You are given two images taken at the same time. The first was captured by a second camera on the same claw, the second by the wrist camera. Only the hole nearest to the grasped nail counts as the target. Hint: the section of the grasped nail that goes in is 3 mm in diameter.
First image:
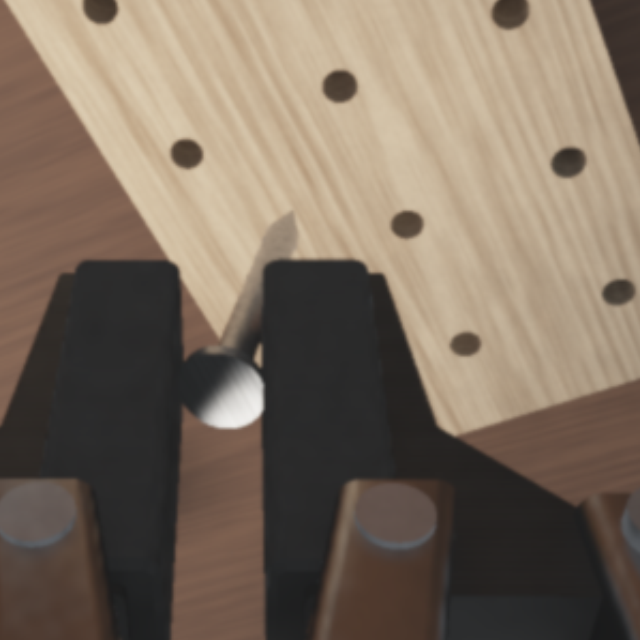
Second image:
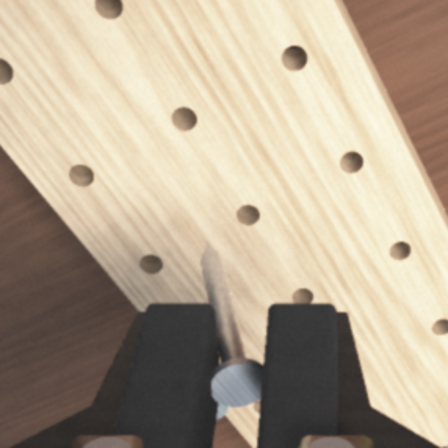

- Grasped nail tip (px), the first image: (291, 212)
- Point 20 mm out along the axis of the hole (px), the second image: (179, 180)
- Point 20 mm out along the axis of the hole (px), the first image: (336, 176)
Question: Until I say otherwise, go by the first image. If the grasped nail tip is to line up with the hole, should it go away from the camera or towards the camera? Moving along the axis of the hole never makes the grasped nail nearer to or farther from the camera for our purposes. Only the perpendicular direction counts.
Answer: Away
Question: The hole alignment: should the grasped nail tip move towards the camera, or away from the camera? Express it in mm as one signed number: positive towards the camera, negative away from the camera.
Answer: -2.8
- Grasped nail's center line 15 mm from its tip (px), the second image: (223, 313)
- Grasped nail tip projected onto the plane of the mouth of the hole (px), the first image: (305, 61)
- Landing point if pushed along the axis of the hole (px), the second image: (211, 135)
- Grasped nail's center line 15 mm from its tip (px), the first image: (257, 298)
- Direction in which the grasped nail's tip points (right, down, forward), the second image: [-0.22, -0.69, 0.69]
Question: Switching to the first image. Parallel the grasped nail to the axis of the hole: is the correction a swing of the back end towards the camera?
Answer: No
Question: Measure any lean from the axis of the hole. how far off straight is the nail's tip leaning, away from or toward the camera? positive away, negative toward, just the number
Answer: +3.2°
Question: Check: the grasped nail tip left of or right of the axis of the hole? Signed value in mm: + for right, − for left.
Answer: -4.0
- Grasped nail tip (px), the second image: (207, 242)
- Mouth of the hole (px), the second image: (184, 119)
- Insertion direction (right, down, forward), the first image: [0.10, -0.64, 0.76]
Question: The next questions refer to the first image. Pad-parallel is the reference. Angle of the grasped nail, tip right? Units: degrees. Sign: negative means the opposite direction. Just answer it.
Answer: 12.5
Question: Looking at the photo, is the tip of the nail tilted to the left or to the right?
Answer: To the right.
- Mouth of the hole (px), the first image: (339, 86)
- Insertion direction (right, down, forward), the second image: [-0.08, -0.66, 0.75]
